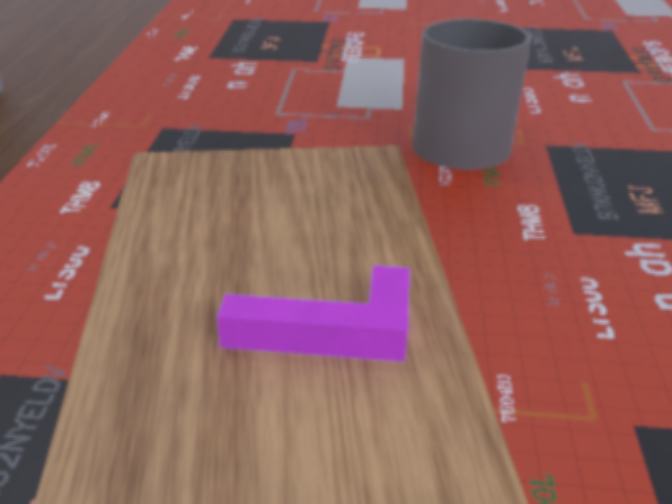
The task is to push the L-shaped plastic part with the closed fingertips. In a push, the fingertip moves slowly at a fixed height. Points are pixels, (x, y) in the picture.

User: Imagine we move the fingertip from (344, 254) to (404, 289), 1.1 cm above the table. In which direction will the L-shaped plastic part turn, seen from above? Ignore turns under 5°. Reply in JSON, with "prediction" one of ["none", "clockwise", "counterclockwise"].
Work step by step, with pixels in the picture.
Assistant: In the picture, it goes mostly right.
The center of mass is at (334, 319).
The push's line passes above the center of mass.
Pushing right, above the center of mass, turns it clockwise.
Answer: {"prediction": "clockwise"}
